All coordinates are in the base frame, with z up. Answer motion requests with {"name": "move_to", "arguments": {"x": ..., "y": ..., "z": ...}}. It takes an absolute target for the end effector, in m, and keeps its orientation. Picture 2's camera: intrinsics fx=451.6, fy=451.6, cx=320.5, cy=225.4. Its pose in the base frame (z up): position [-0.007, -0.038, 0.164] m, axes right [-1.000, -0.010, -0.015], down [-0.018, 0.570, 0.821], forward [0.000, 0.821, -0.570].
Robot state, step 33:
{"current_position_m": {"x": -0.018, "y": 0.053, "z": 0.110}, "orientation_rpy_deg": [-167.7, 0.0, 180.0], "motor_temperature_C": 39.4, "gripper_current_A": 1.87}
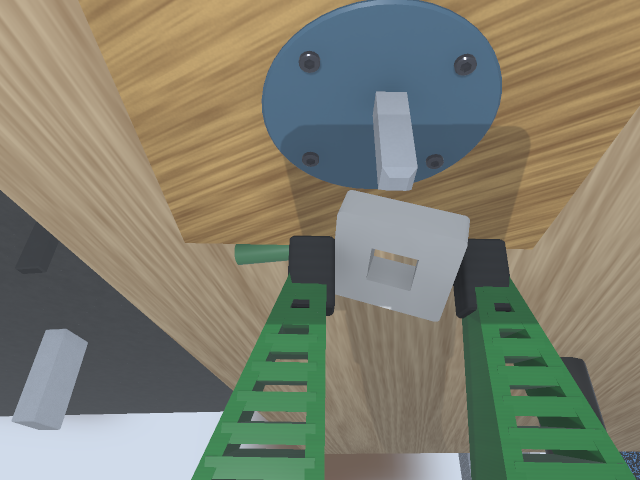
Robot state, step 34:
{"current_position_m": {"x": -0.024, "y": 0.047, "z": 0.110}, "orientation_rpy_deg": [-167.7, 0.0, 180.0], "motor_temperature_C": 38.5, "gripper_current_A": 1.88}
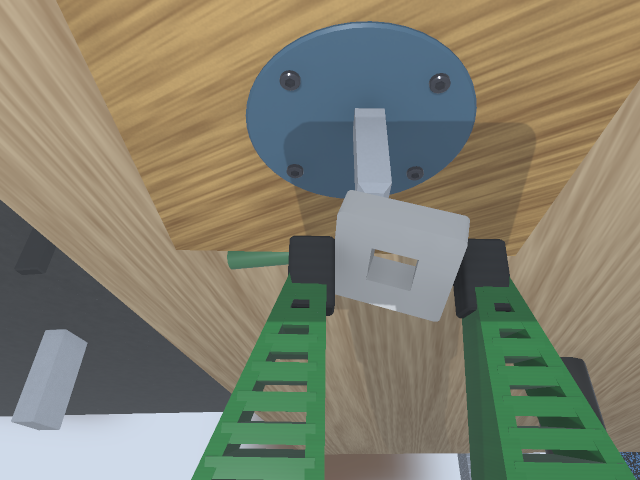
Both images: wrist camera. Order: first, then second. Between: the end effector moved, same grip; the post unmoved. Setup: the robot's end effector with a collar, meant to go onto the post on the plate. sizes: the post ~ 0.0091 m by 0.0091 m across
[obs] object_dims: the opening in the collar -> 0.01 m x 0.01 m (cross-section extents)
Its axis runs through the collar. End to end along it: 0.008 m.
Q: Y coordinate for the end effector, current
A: 0.047
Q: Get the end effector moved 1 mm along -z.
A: {"name": "move_to", "arguments": {"x": -0.024, "y": 0.047, "z": 0.109}}
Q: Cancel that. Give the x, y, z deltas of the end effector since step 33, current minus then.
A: {"x": -0.006, "y": -0.006, "z": 0.000}
